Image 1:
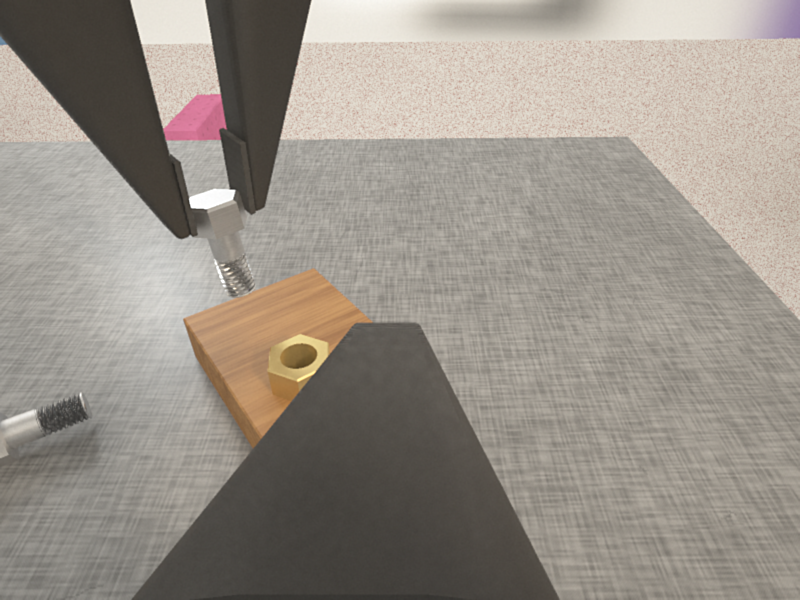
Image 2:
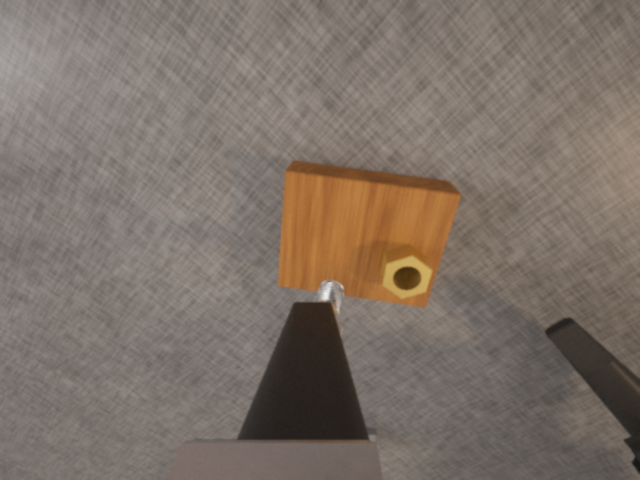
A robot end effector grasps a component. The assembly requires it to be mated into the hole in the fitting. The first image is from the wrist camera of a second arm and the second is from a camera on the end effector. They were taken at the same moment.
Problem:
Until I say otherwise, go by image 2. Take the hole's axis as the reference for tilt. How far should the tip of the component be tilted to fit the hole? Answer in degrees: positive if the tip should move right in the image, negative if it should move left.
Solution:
-8°
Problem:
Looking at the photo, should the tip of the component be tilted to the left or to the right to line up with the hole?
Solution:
To the left.
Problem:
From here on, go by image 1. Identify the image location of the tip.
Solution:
[241, 290]
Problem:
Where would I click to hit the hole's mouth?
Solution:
[298, 355]
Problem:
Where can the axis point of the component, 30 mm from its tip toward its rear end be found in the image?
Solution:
[213, 206]
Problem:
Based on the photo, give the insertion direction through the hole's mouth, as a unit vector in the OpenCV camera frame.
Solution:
[0.01, 0.79, 0.61]
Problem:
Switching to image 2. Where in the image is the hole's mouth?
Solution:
[407, 278]
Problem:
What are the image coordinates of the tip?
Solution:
[331, 289]
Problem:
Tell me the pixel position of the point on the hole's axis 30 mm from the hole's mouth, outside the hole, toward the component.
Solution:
[420, 328]
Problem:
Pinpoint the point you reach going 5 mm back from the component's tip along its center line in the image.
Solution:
[329, 297]
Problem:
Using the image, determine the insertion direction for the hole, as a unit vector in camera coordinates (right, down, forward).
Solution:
[0.09, -0.43, 0.90]
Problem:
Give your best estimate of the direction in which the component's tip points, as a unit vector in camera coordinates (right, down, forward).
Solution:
[0.22, -0.45, 0.87]
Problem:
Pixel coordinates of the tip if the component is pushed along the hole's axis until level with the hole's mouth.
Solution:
[333, 276]
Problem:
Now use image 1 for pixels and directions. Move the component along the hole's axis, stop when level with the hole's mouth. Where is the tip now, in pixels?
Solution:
[246, 312]
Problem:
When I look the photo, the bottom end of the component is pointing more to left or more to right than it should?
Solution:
right
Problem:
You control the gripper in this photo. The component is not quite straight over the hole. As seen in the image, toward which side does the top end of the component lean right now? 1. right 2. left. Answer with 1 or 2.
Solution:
2
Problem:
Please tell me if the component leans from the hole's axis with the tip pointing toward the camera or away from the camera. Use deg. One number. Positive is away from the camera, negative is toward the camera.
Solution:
-6
